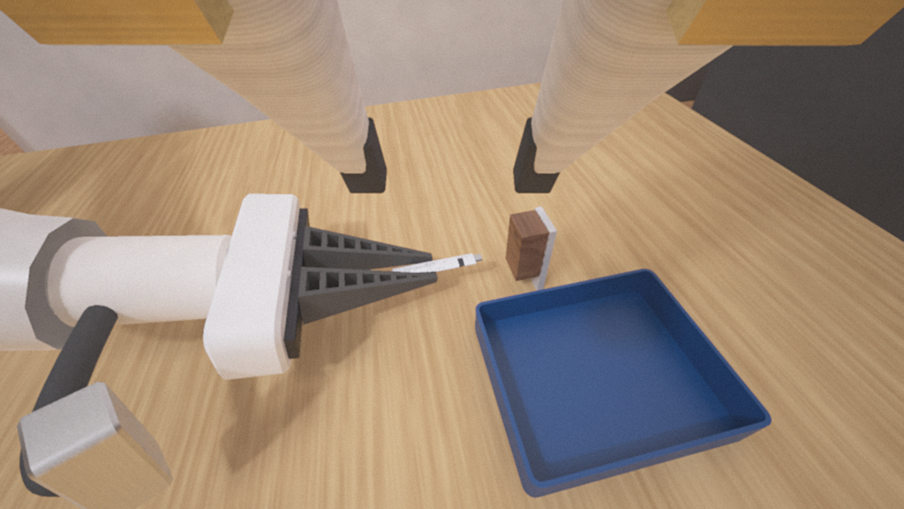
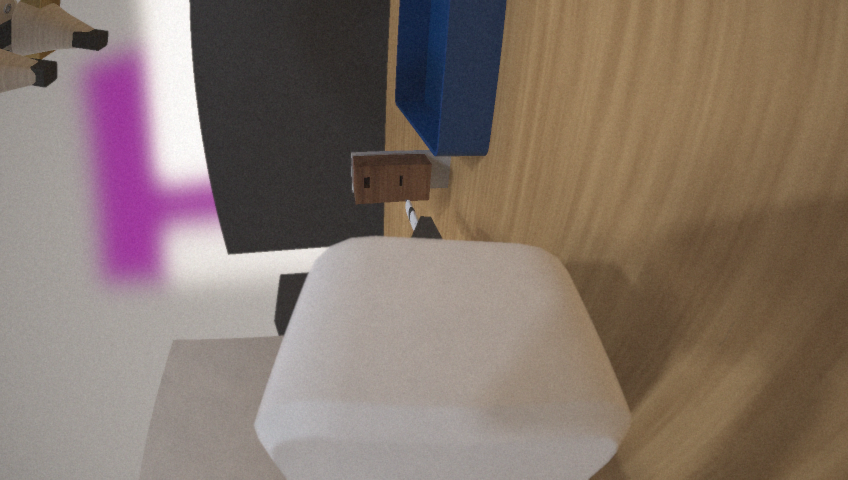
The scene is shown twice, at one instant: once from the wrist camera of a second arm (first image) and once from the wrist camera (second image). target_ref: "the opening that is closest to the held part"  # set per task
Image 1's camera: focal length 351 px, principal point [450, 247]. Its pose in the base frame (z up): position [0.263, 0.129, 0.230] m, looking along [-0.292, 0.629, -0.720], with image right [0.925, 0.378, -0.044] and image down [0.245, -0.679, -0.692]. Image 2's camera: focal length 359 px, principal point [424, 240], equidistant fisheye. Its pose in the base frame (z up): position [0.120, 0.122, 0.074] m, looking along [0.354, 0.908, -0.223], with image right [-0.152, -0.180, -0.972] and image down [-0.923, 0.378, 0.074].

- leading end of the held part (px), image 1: [481, 257]
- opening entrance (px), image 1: [513, 255]
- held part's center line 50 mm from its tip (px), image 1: [414, 270]
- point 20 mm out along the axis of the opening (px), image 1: [487, 260]
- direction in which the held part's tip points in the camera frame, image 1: [0.97, -0.19, 0.12]
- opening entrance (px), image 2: [401, 180]
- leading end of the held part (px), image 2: [407, 204]
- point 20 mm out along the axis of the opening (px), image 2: [407, 195]
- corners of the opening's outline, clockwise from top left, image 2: [399, 175], [402, 175], [402, 186], [399, 186]
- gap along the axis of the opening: 23.5 mm
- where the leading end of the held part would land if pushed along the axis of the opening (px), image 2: [400, 186]
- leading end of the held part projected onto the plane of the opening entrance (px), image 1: [511, 251]

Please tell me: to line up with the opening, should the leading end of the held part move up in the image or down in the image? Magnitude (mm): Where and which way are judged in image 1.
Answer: down, 3.3 mm

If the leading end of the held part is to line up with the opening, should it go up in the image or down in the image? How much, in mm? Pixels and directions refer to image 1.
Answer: down, 3.3 mm

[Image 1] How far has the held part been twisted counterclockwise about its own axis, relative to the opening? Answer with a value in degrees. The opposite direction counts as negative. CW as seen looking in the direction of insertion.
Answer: 11

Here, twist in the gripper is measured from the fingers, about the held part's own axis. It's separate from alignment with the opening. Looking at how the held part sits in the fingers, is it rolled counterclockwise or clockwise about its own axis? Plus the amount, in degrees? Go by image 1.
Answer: counterclockwise, 11°

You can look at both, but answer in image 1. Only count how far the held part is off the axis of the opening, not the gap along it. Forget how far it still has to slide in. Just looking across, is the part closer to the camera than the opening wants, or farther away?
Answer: farther away

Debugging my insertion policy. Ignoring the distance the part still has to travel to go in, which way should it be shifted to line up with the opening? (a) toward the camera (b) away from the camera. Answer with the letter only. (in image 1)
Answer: a
